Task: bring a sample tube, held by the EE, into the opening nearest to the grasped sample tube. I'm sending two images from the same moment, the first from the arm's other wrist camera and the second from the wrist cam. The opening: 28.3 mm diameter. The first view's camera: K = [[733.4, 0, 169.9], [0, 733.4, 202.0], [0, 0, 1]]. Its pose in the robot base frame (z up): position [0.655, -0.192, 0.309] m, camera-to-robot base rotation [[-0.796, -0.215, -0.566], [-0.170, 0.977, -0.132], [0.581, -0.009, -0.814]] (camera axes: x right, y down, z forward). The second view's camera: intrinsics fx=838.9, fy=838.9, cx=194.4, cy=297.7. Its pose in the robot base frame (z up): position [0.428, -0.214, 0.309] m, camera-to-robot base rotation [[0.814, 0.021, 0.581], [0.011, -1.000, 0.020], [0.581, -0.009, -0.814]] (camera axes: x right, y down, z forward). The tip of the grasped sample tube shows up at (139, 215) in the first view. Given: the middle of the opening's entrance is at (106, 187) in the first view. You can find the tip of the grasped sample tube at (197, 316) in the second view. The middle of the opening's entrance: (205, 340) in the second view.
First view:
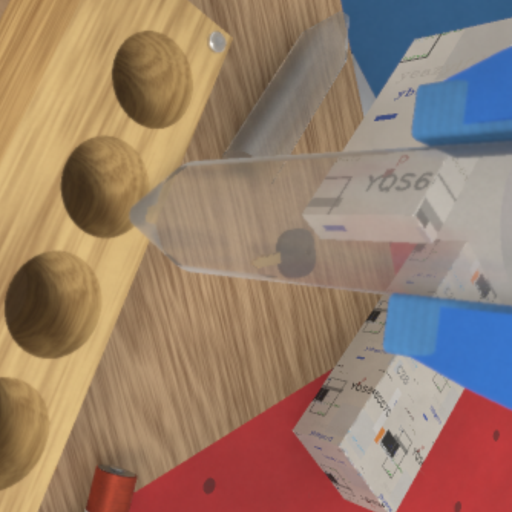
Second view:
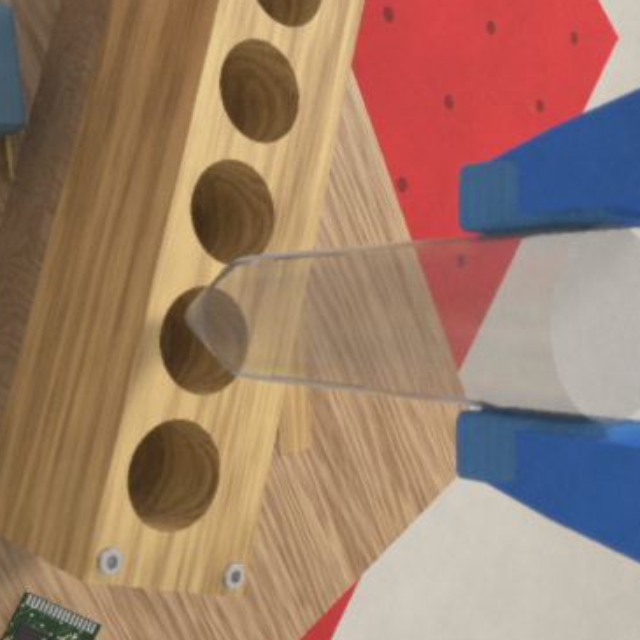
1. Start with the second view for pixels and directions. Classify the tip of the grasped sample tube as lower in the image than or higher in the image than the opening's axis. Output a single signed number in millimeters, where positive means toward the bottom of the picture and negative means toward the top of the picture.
-6.0
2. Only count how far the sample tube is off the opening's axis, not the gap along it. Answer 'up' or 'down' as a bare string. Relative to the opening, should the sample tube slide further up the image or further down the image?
down
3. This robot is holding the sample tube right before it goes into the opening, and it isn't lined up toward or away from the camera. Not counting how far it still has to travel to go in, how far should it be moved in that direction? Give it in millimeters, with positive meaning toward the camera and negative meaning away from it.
-7.9 mm
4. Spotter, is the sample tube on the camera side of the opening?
Yes
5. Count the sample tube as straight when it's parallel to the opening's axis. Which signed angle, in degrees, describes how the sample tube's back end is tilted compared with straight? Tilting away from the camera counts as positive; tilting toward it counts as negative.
-4°
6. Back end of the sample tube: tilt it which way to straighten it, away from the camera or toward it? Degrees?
Away from the camera, 4°
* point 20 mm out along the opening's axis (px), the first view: (147, 184)
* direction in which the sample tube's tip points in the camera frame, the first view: [-0.63, 0.00, 0.78]
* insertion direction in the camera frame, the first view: [-0.58, 0.01, 0.81]
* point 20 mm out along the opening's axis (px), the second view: (255, 343)
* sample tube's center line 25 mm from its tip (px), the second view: (257, 317)
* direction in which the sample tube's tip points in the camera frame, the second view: [-0.53, 0.01, 0.85]
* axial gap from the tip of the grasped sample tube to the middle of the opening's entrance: 6.9 mm
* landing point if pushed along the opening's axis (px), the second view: (181, 316)
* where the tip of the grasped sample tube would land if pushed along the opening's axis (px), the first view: (126, 215)
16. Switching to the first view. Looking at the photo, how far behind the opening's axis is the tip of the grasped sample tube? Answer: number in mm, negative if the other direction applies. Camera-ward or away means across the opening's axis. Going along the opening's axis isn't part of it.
+6.0
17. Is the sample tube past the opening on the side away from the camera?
Yes
